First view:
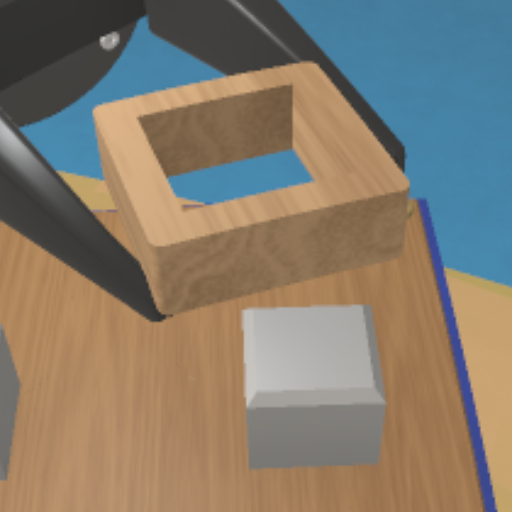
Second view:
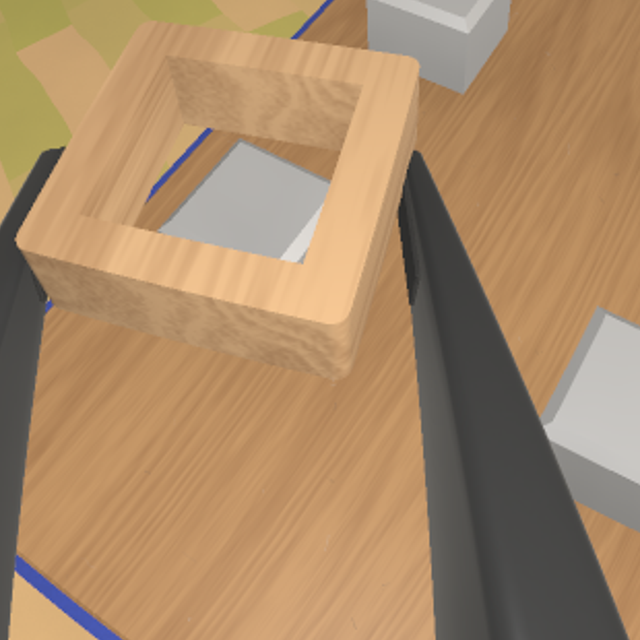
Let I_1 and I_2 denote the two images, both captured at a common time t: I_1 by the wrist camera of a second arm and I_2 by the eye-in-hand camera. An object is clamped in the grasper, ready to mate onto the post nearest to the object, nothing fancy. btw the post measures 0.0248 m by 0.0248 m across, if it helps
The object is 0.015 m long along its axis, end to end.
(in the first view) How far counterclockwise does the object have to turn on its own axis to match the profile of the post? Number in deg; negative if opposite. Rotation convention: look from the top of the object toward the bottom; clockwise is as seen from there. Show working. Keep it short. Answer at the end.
Across its bottom, its midline runs from (128, 238) to (356, 184)
Matched to the post, that would run from (125, 216) to (365, 206)
So it's rolled about 17° counterclockwise
Answer: -17
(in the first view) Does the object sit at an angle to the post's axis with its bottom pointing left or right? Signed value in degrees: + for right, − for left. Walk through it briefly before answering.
Bottom at (245, 209)
10 mm back along its center line: (243, 164)
If it were straight, that would be at (243, 164)
The difference has a component of 0.0 px left
At about 5.91 px/mm, that's 0.0 / 5.91 = 0.0 mm
Its top leans asin(0.0 / 10) = 0° that way
Answer: 0
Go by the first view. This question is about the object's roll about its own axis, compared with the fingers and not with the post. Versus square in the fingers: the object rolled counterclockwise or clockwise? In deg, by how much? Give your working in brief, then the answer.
Across its bottom, its midline runs from (128, 238) to (356, 184)
Square in the fingers, that would run from (143, 260) to (337, 166)
So it's rolled about 18° clockwise
Answer: Clockwise, 18°
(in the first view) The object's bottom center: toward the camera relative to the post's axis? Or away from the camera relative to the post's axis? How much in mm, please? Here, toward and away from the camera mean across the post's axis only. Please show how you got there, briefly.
The first view: bottom at (245, 209), post at (311, 346)
The second view: bottom at (241, 215), post at (253, 203)
Let g be the gap along the axis, d the offset away from the first view's camera, and s the offset to the right in the first view
s ≈ -11.6 mm
In the first view it looks 24.1 mm out along the axis: 0.69 g + 0.73 d + 0.03 s = 24.1
In the second view it looks -1.2 mm out along the axis: 0.61 g - 0.54 d + 0.58 s = -1.2
Solving: g = 21.1 mm, d = 13.6 mm
Answer: Away, 13.6 mm
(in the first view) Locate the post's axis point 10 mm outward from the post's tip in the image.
(312, 307)
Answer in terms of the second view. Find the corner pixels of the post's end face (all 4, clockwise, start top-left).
(240, 141), (335, 187), (267, 273), (170, 220)
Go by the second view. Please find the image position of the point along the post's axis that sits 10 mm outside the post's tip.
(246, 168)
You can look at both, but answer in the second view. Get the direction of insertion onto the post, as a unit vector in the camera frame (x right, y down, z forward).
[0.10, 0.65, 0.75]
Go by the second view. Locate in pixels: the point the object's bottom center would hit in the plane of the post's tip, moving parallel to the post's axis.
(258, 291)
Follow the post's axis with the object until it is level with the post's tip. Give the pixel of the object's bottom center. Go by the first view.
(249, 295)
